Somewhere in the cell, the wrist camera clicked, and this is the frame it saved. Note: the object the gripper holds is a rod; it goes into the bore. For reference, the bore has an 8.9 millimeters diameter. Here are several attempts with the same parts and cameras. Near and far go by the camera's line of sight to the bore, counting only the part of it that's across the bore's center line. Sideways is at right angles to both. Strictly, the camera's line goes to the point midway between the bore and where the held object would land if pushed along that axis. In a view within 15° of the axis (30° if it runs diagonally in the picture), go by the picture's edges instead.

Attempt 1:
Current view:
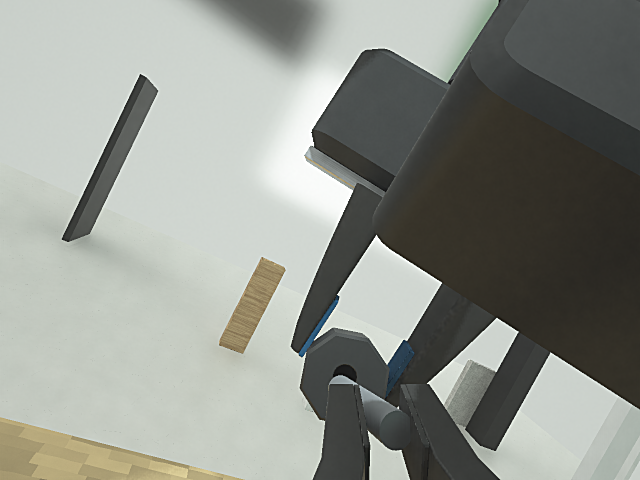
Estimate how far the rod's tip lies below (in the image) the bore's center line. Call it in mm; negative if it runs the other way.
-0.6
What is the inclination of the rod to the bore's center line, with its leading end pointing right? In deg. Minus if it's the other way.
-15
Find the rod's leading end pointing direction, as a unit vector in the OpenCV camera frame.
[-0.26, 0.17, 0.95]
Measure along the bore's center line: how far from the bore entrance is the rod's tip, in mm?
Can't tell exactly from nearly end-on: probably 9 to 24 mm. A look from the side would settle it.

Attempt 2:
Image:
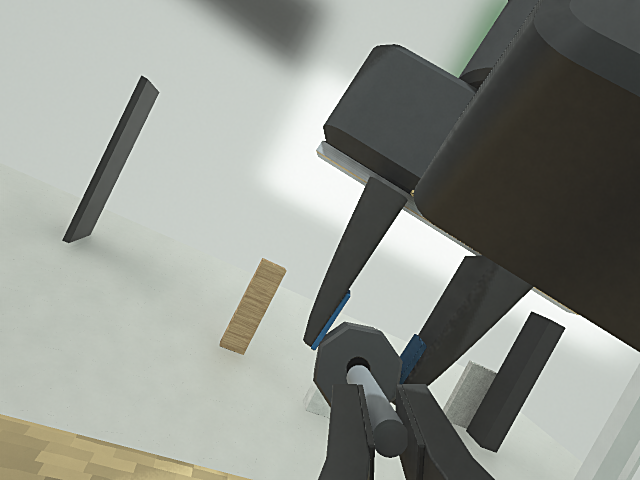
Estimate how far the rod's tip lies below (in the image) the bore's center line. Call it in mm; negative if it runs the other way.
-0.9
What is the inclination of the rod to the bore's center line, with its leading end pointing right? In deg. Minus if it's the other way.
-4
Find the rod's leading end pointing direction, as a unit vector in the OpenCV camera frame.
[-0.06, 0.06, 1.00]
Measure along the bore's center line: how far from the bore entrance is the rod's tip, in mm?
Can't tell exactly from nearly end-on: probably 9 to 24 mm. A look from the side would settle it.

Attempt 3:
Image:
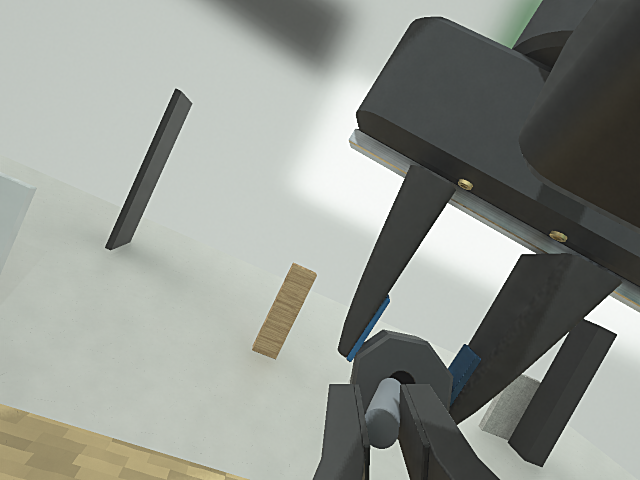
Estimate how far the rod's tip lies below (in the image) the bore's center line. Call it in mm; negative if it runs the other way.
1.1
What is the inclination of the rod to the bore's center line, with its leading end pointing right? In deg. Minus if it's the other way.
10
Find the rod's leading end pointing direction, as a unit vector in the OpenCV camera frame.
[0.25, 0.20, 0.95]
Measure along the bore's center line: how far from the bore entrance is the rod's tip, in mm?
Can't tell exactly from nearly end-on: probably 0 to 8 mm. A look from the side would settle it.

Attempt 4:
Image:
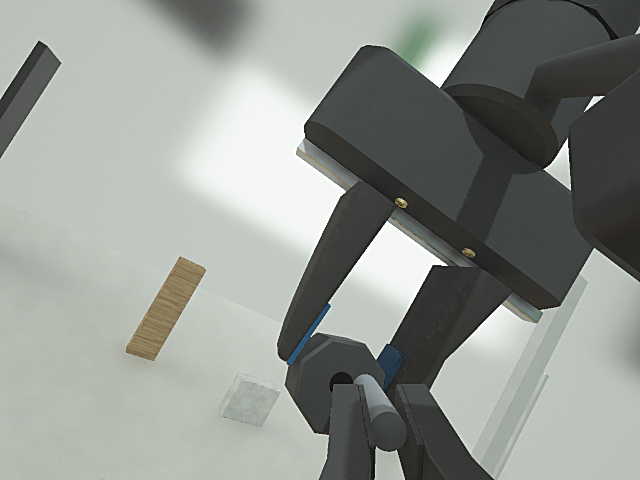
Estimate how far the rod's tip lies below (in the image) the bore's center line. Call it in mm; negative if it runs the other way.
-1.9
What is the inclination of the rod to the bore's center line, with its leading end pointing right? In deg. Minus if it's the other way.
13
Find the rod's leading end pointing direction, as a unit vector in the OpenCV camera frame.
[0.00, 0.17, 0.99]
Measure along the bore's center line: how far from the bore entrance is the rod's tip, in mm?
12.0 mm

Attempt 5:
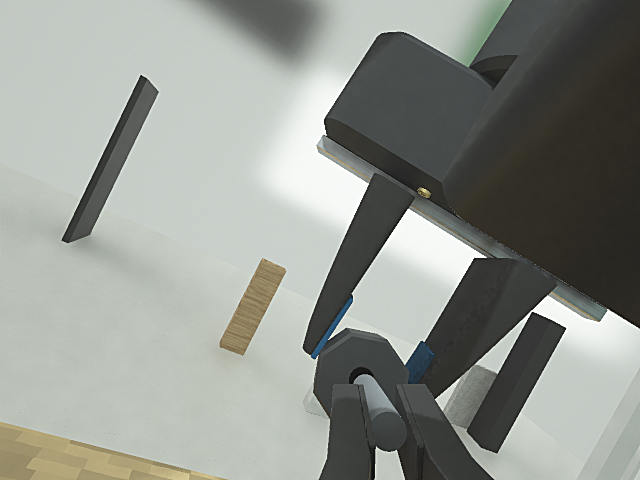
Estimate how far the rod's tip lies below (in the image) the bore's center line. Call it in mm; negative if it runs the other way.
0.0
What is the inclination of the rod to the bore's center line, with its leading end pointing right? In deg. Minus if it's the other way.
0
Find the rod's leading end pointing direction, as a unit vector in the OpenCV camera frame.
[0.00, 0.17, 0.99]
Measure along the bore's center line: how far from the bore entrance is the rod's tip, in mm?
Can't tell exactly from nearly end-on: probably 0 to 14 mm. A look from the side would settle it.

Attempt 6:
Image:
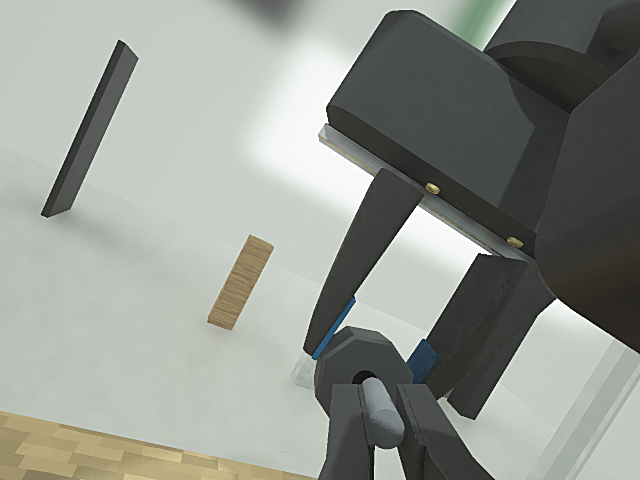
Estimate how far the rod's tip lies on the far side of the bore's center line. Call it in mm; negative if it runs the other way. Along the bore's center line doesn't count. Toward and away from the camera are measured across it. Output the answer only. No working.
0.8
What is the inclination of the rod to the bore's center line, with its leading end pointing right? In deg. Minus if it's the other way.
3
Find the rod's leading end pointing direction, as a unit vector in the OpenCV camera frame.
[0.07, 0.21, 0.98]
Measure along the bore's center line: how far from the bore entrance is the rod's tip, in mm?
6.1 mm
